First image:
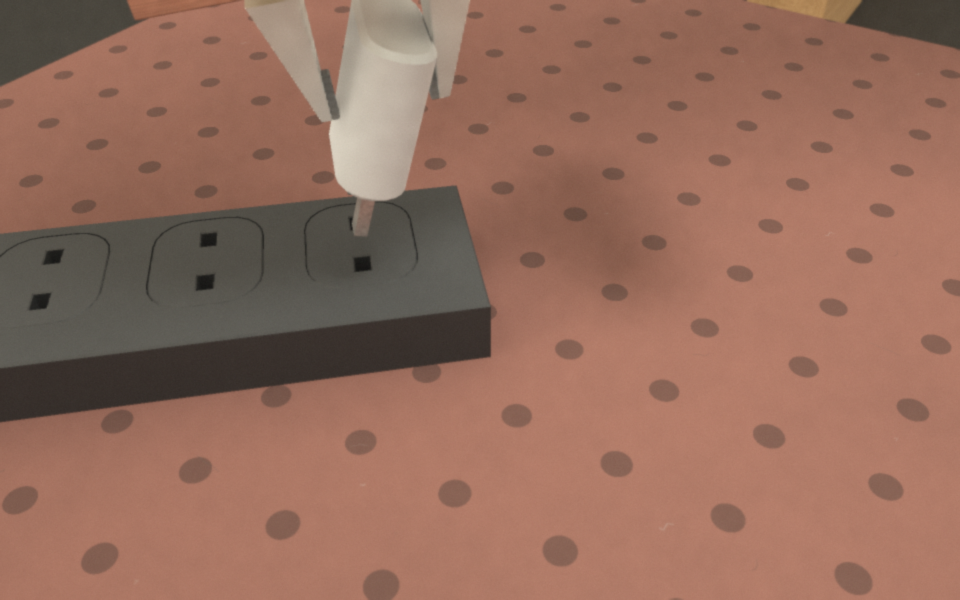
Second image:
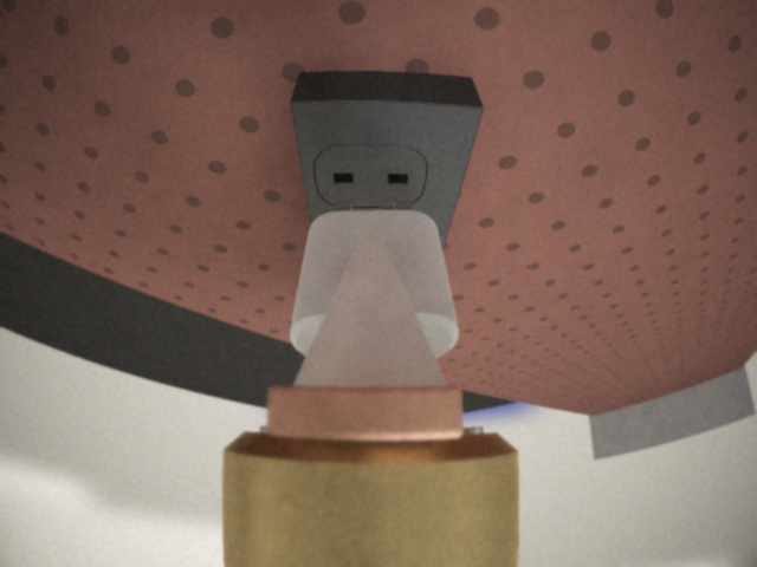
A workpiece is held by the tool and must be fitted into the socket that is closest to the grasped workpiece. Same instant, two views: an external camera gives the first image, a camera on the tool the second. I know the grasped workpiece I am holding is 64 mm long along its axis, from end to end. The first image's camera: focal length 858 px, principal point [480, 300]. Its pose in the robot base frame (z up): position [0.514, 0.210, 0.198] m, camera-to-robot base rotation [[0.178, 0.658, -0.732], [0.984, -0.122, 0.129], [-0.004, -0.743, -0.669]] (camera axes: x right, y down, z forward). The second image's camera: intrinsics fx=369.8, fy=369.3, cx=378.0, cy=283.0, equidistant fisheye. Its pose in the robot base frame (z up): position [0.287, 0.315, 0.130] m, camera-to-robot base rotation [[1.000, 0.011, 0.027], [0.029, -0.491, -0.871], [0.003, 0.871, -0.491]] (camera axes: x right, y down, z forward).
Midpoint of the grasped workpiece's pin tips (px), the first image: [355, 210]
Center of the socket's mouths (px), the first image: [360, 242]
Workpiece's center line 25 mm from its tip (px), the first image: [369, 142]
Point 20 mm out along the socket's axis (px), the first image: [353, 192]
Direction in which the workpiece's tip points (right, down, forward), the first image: [-0.25, 0.75, 0.62]
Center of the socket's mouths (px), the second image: [370, 178]
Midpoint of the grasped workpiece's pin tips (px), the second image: [373, 204]
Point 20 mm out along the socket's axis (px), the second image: [369, 216]
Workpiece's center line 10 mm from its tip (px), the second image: [373, 219]
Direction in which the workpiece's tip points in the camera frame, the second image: [-0.02, -0.71, 0.70]
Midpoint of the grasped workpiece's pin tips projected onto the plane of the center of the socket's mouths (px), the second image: [373, 178]
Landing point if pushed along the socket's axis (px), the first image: [359, 244]
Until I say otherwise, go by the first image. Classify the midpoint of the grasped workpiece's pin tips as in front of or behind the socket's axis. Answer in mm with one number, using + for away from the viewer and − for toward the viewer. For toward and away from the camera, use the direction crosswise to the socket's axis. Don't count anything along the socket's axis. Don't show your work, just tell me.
-1.1
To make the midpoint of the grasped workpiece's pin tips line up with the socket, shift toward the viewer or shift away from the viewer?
Away
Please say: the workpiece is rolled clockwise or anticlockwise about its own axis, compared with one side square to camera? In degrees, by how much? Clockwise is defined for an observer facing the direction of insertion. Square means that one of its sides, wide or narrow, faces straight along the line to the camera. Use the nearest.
12.3° anticlockwise
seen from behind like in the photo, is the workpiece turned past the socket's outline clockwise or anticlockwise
anticlockwise
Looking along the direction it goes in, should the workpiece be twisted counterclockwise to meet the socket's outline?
No.
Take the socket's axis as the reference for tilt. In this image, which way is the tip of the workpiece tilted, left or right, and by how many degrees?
Left, 15.2 degrees
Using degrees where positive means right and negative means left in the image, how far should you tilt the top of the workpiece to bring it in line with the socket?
-15.2°
